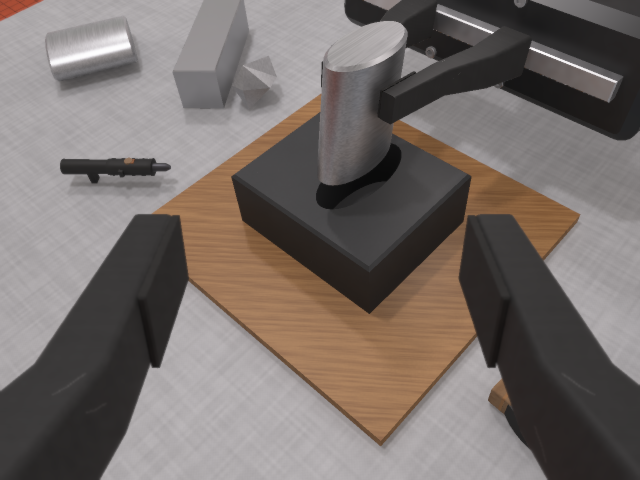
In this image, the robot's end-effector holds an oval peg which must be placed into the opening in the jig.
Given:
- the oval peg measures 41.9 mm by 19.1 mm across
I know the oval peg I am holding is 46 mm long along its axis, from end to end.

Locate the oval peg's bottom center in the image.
(354, 158)
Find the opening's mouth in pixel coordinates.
(359, 174)
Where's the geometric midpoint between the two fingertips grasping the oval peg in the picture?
(355, 92)
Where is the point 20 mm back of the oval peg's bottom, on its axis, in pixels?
(359, 111)
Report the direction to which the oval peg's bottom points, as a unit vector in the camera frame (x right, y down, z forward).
[-0.05, 0.72, 0.70]
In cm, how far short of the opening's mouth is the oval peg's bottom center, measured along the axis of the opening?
1.04 cm
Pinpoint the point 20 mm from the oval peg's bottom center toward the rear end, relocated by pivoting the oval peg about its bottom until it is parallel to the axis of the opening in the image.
(353, 116)
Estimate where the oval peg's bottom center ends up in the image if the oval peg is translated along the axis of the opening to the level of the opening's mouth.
(355, 178)
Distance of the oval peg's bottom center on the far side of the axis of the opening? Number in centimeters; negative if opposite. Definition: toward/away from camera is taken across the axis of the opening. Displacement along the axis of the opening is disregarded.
-0.19
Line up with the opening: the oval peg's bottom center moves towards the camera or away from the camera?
Away
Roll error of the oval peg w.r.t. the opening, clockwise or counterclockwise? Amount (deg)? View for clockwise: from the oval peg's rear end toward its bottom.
Counterclockwise, 9 degrees
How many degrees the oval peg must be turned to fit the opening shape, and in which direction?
9° clockwise
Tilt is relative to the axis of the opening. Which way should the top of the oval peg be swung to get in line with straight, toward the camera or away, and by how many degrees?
Toward the camera, 7°
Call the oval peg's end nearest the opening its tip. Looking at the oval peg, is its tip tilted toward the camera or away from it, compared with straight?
toward
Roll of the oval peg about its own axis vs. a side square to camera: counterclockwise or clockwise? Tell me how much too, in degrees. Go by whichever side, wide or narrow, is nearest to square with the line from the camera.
Clockwise, 29 degrees
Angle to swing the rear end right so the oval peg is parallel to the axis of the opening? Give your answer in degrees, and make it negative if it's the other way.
-7
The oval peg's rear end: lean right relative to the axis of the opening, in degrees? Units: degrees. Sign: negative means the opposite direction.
+7
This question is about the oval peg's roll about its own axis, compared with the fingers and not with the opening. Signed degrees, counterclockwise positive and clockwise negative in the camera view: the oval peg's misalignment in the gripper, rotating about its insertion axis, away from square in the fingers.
9°
